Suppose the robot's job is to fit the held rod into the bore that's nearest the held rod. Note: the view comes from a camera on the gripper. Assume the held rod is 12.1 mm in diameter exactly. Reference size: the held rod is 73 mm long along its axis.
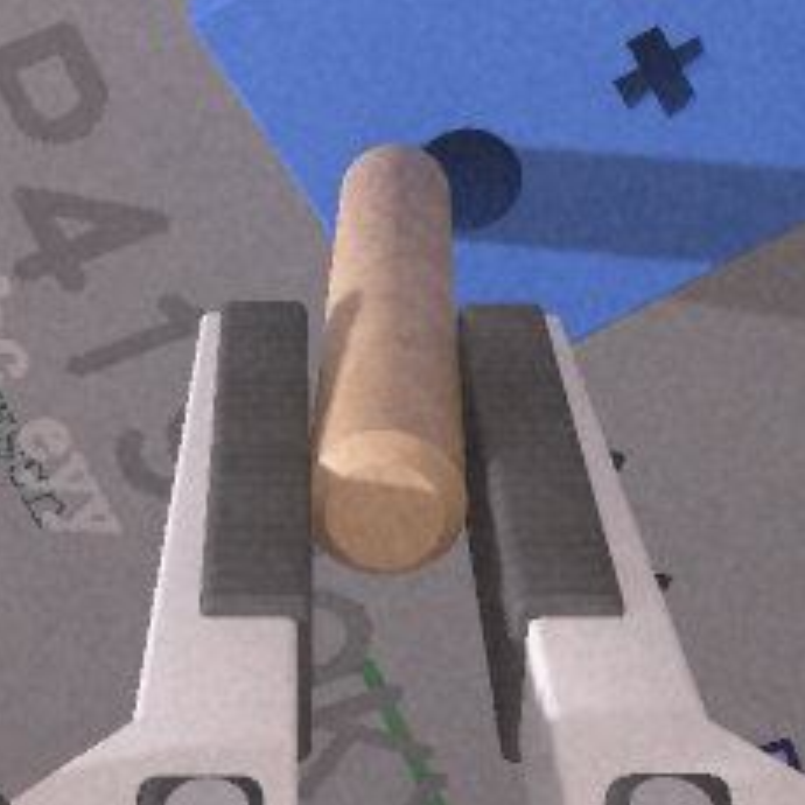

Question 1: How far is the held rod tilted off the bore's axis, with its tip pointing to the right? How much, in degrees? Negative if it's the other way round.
3
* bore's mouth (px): (466, 179)
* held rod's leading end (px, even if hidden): (395, 190)
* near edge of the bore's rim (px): (457, 129)
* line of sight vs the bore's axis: 25 degrees
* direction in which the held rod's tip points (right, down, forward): [0.04, -0.31, 0.95]
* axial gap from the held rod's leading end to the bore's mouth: 1.7 mm
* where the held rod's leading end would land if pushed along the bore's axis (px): (394, 184)
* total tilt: 7 degrees
